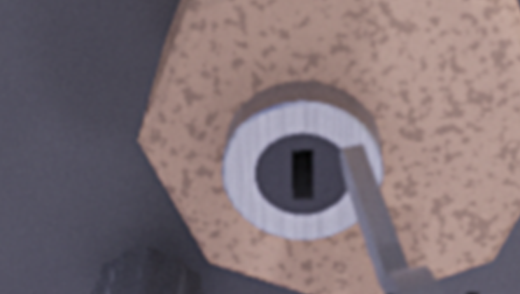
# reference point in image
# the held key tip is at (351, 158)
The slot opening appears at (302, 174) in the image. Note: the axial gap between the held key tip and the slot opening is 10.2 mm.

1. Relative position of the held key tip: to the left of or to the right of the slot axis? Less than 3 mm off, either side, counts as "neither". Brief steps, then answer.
Tip at (351, 158), slot at (302, 174)
Gap along the axis ≈ 10.2 mm
Pushed straight in, it lands at (349, 120)
Its miss has a component of 47.7 px to the right
Scale that way ≈ 7.13 px/mm
Offset = 47.7 / 7.13 = 6.7 mm
Final answer: Right
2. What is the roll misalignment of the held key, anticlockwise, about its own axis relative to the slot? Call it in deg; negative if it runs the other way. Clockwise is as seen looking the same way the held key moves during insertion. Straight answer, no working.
7
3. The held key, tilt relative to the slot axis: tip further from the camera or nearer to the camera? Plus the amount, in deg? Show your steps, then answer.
Tip at (351, 158)
20 mm back along its center line: (383, 249)
If it were straight, that would be at (356, 247)
The difference has a component of 3.9 px further from the camera
At about 7.01 px/mm, that's 3.9 / 7.01 = 0.6 mm
Its tail end leans asin(0.6 / 20) = 2° that way, so its tip points nearer to the camera
Final answer: 2° nearer
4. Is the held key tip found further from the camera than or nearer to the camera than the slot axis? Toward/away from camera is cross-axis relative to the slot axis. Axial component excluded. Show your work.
Tip at (351, 158), slot at (302, 174)
Gap along the axis ≈ 10.2 mm
Pushed straight in, it lands at (349, 120)
Its miss has a component of 53.6 px nearer to the camera
Scale that way ≈ 6.14 px/mm
Offset = 53.6 / 6.14 = 8.7 mm
Final answer: Nearer
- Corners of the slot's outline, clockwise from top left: (291, 149), (313, 149), (314, 199), (292, 199)
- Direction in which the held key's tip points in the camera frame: [-0.16, -0.57, 0.81]
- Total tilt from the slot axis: 9°
